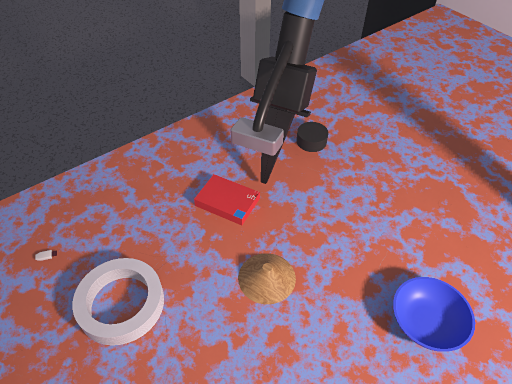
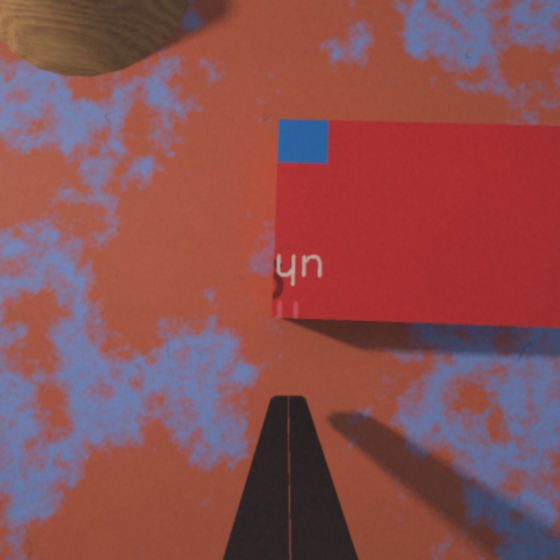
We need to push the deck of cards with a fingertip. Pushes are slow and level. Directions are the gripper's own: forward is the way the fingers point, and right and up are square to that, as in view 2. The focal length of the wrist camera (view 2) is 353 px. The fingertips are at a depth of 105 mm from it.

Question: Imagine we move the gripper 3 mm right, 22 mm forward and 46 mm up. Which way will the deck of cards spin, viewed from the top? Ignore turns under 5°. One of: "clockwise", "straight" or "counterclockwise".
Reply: clockwise
